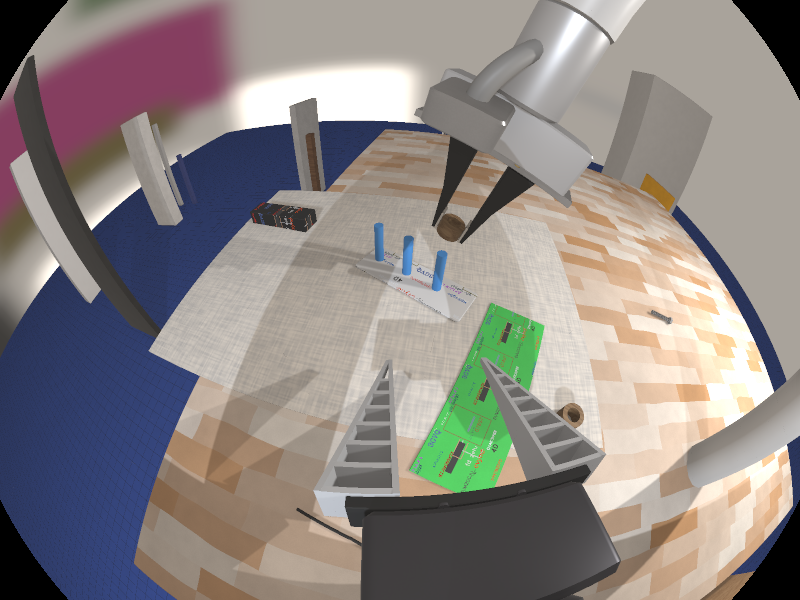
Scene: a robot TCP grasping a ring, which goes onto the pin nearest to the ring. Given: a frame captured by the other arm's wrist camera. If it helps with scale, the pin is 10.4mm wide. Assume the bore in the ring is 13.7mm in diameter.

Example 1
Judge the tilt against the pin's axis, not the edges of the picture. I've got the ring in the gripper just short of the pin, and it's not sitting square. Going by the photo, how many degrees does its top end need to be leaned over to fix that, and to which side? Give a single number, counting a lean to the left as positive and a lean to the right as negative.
17°
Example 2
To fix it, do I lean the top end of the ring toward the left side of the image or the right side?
Left side
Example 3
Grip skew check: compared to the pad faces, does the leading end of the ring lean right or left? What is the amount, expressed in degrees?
0°
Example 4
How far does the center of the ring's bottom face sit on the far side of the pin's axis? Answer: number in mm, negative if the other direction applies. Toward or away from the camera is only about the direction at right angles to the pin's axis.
6.5
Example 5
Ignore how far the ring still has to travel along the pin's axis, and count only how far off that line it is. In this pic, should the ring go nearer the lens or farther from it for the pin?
Nearer
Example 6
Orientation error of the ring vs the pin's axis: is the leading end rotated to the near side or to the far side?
far side
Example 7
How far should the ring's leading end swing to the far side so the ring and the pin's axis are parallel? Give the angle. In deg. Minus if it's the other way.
-6
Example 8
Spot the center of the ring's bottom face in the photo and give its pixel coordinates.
(447, 232)
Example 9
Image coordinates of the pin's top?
(442, 253)
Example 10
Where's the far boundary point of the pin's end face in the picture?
(442, 250)
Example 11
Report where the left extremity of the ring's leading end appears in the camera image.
(436, 228)
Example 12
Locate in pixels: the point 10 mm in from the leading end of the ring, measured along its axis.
(452, 225)
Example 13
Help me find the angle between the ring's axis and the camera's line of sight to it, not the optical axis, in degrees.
53°
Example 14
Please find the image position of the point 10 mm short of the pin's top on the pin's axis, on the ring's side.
(443, 245)
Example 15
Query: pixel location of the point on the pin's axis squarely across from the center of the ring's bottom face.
(445, 236)
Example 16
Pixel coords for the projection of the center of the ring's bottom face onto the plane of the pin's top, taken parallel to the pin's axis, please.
(444, 249)
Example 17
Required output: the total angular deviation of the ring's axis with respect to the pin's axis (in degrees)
18°
